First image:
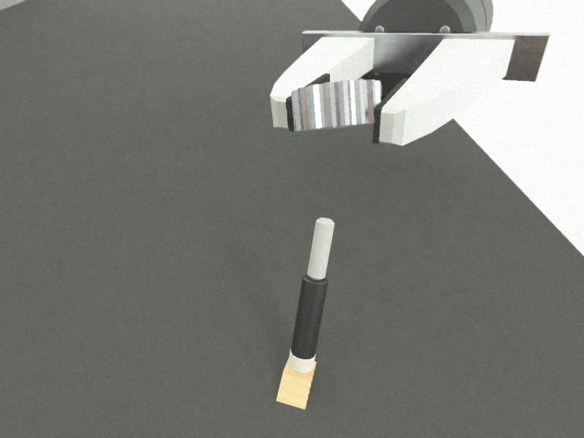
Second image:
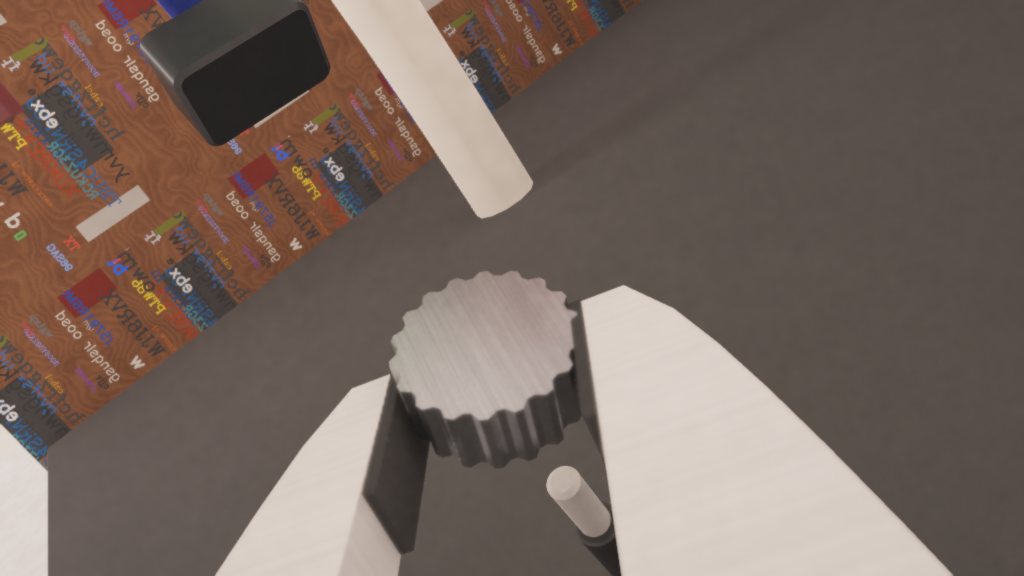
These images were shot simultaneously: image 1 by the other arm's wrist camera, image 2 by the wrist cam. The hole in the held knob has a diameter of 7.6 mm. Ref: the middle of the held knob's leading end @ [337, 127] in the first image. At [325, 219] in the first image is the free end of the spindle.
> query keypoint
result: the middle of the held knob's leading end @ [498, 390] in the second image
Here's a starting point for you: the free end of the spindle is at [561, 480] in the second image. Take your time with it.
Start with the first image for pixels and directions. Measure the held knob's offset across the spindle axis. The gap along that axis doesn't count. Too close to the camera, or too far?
Too close.

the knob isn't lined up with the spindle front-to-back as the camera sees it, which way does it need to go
back, away from the camera

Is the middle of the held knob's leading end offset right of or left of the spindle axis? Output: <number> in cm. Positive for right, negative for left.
-0.14

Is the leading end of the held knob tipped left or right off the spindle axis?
right
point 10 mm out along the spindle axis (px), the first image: [330, 194]
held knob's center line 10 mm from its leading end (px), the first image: [336, 98]
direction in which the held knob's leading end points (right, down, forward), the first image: [0.09, 0.97, 0.21]
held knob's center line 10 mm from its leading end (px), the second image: [487, 353]
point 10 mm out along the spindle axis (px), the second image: [545, 461]
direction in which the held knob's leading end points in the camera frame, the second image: [0.17, 0.69, 0.71]
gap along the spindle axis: 3.50 cm
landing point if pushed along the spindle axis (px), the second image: [561, 468]
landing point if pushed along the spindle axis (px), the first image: [322, 219]
